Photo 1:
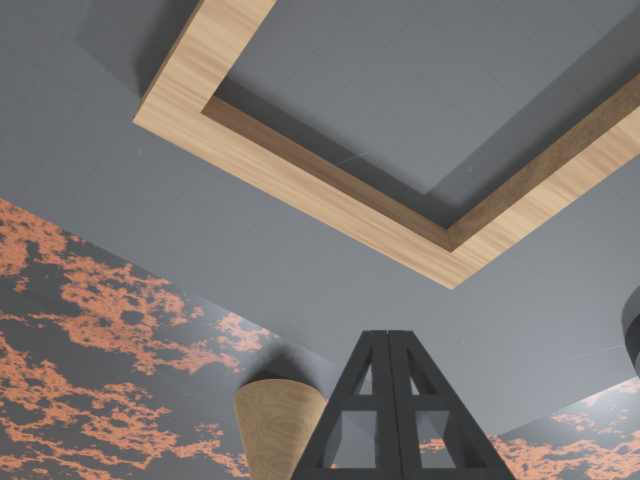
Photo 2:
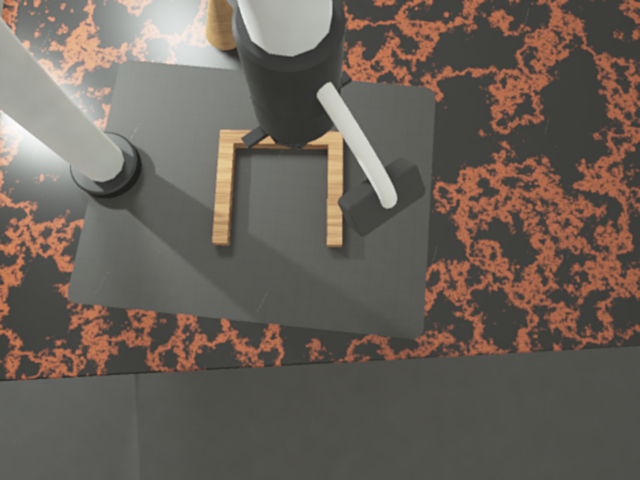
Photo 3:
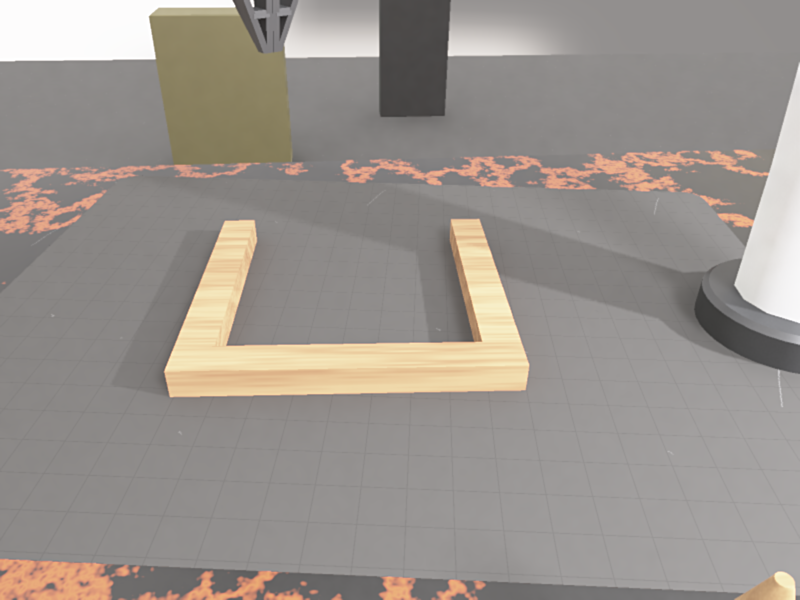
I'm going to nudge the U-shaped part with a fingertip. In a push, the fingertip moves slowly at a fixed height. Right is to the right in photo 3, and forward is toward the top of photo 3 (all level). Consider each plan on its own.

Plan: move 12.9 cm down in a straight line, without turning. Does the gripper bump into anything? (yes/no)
no

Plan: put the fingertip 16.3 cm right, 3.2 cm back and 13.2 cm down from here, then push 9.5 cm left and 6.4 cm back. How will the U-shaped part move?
It slides, and turns clockwise by about 20° (seen from above).

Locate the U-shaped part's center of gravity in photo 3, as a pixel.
[351, 311]

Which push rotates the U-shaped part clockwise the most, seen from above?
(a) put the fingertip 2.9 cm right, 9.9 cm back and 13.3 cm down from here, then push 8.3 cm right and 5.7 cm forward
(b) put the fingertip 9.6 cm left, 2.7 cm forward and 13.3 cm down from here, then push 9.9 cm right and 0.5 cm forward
(b)

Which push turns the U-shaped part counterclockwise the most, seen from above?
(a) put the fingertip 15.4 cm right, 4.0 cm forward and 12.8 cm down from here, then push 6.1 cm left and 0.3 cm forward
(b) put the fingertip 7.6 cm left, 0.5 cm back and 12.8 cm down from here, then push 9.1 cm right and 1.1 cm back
(a)

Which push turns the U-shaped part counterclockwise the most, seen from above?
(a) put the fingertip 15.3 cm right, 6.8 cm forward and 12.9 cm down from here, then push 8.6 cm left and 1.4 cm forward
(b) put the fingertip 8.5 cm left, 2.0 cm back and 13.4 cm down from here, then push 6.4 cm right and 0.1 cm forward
(a)

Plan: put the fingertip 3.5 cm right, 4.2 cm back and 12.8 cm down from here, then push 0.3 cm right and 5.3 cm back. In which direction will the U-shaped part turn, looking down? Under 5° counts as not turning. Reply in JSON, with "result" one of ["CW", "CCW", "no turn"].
{"result": "no turn"}
